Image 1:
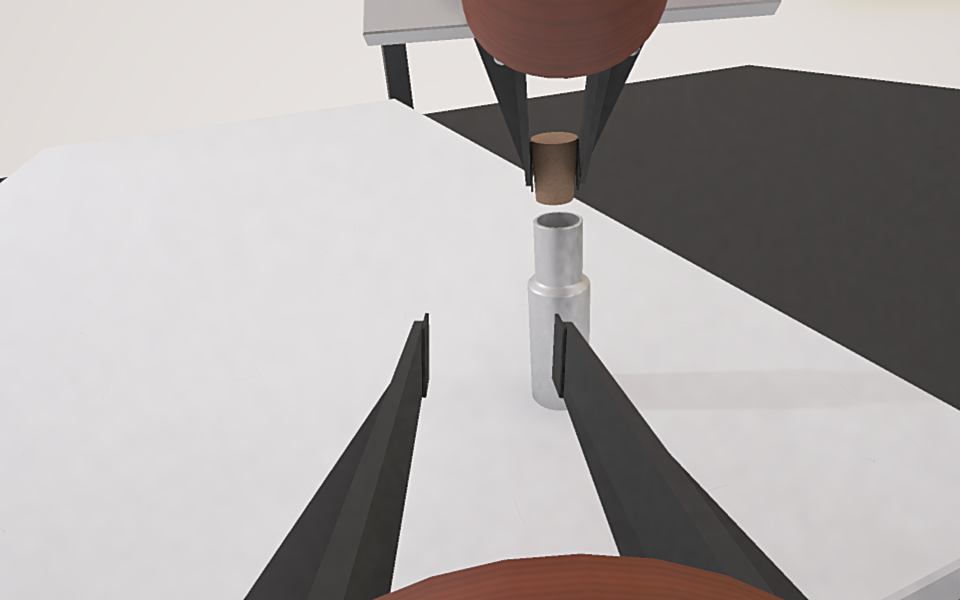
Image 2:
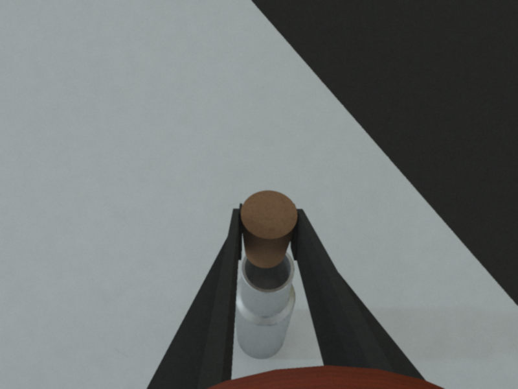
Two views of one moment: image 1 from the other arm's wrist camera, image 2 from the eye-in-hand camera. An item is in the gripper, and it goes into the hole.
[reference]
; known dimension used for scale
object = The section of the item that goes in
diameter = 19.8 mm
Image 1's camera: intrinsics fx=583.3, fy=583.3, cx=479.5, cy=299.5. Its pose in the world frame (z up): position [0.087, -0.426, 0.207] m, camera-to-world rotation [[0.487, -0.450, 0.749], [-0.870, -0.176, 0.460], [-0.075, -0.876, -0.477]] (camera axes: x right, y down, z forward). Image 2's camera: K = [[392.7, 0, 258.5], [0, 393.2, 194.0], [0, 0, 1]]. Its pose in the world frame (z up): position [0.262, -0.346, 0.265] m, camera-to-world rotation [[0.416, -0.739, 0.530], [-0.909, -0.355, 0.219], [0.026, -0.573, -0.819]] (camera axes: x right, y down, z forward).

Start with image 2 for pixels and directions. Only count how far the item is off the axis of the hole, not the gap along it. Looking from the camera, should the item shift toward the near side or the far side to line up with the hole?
Near side
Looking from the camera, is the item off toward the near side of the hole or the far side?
Far side
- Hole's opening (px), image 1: (558, 219)
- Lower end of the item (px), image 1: (554, 198)
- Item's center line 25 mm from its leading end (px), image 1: (554, 146)
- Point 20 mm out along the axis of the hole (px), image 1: (557, 179)
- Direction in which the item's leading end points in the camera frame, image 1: [0.07, 0.87, 0.49]
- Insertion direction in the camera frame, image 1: [0.08, 0.88, 0.48]
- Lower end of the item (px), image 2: (265, 248)
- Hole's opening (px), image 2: (267, 267)
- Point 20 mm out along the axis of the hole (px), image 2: (270, 246)
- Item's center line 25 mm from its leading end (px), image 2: (268, 219)
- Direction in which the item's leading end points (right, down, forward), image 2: [-0.03, 0.56, 0.83]
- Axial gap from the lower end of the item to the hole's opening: 9.0 mm
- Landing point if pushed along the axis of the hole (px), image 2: (264, 257)
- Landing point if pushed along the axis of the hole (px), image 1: (554, 216)
